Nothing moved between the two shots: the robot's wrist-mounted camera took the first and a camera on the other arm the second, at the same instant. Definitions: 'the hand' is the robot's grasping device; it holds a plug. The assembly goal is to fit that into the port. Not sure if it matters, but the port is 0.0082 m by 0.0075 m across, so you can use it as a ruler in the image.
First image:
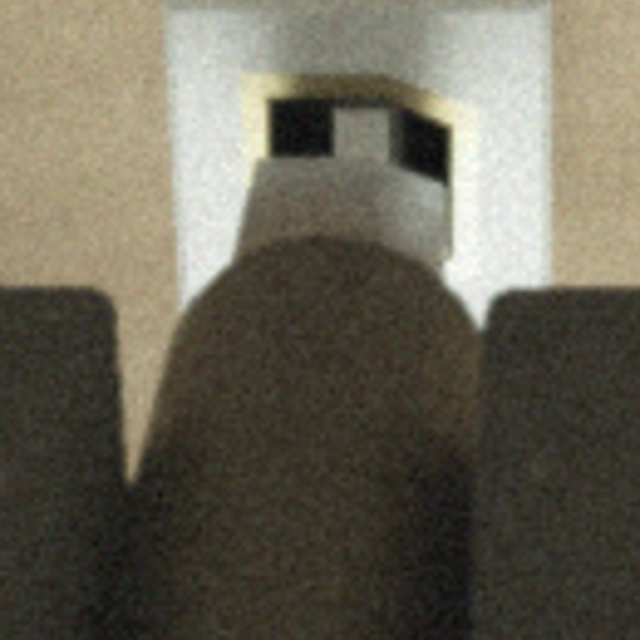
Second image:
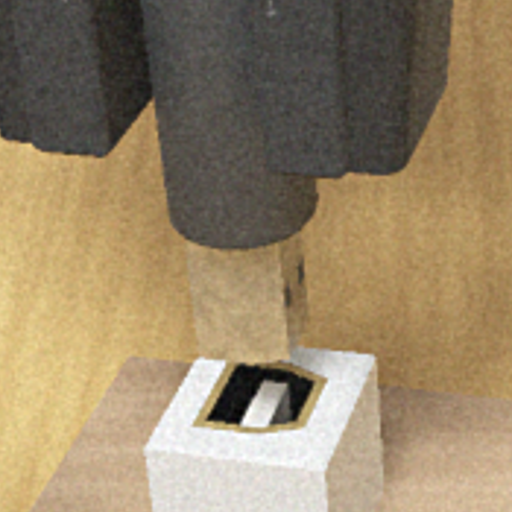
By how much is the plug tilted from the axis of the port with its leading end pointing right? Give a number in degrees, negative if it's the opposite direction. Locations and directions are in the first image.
1
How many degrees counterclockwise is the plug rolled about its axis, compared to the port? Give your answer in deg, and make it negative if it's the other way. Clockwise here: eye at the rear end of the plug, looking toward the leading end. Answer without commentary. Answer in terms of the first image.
0
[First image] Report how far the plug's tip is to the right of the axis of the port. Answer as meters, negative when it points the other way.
0.000
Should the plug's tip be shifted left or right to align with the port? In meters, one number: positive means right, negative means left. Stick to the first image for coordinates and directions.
0.000
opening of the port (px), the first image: (361, 191)
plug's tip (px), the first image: (353, 251)
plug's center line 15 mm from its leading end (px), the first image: (326, 420)
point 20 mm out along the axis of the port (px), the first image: (334, 408)
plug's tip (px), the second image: (257, 337)
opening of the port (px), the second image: (263, 397)
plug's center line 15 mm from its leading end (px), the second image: (240, 180)
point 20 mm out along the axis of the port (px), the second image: (244, 192)
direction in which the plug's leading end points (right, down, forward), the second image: [0.04, 0.87, 0.49]
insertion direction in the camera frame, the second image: [0.03, 0.87, 0.50]
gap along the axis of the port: 0.006 m
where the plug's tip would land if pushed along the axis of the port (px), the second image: (263, 397)
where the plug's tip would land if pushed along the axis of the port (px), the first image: (361, 191)
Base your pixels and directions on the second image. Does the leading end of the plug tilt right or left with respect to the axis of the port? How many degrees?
1° right
